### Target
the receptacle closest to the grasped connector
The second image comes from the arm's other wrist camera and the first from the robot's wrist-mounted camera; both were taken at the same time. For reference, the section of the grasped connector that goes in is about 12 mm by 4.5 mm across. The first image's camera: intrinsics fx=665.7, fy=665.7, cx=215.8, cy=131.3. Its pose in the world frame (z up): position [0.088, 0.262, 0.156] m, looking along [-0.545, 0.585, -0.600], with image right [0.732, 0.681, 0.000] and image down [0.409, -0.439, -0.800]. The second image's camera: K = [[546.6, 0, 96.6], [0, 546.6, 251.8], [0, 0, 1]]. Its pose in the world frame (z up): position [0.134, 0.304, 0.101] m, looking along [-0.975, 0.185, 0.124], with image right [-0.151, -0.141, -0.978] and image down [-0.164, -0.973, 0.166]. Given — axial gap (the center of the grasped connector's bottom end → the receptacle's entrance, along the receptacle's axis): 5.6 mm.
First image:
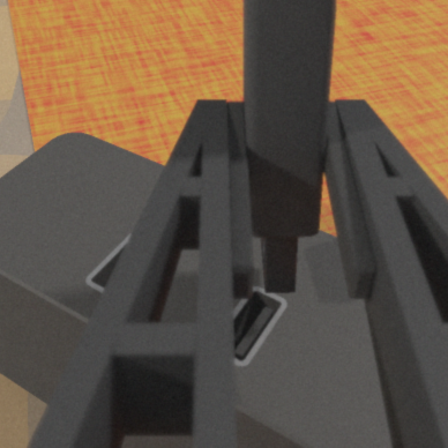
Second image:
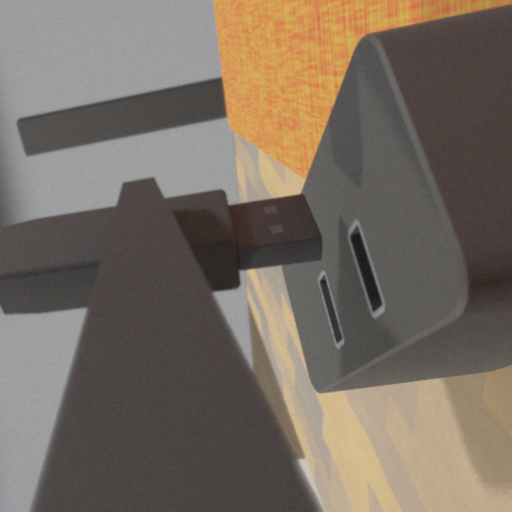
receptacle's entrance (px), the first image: (249, 324)
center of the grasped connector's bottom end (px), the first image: (277, 265)
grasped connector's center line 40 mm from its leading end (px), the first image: (285, 23)
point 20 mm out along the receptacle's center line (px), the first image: (253, 229)
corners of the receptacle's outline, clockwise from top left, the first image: (255, 289), (282, 303), (242, 362), (213, 347)
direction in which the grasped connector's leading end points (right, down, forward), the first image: [0.02, 0.84, 0.54]
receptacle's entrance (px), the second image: (365, 268)
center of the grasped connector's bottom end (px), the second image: (312, 225)
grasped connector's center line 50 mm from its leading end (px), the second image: (6, 269)
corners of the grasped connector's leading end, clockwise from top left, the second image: (303, 192), (322, 236), (322, 261), (304, 215)
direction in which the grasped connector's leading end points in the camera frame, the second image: [0.97, -0.14, -0.20]
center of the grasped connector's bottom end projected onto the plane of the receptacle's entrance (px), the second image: (350, 219)
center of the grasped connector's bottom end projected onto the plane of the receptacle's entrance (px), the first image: (275, 289)
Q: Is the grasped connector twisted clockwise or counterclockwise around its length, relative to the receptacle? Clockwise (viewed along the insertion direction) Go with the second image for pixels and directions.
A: counterclockwise
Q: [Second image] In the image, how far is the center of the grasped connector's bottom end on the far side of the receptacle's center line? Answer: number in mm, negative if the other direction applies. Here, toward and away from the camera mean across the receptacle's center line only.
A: +2.3
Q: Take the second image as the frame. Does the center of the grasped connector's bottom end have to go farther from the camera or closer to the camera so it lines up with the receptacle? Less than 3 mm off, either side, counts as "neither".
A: neither
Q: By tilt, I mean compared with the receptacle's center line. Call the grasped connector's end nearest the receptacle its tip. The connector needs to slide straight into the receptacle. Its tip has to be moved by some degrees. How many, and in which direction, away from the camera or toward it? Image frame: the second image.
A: 4 degrees, away from the camera.
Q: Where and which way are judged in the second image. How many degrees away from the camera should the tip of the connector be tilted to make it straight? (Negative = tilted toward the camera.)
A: 4°
